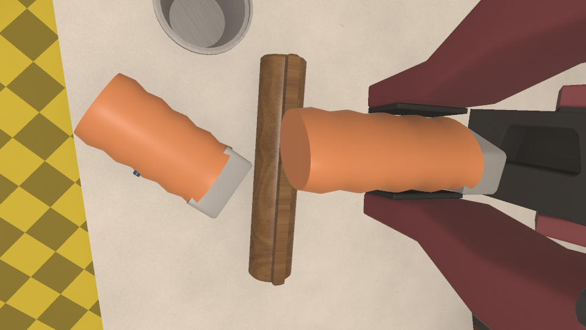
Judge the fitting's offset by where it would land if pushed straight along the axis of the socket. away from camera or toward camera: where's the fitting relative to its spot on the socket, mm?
away from camera, 2 mm
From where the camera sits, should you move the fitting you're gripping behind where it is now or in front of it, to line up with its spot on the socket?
In front
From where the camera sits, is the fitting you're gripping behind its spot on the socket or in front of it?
Behind
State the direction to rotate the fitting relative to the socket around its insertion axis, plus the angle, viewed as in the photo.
counterclockwise, 22°
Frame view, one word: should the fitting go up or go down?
up
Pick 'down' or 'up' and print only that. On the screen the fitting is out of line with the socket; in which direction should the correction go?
up
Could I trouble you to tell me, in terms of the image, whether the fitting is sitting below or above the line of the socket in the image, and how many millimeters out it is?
Below, 3 mm
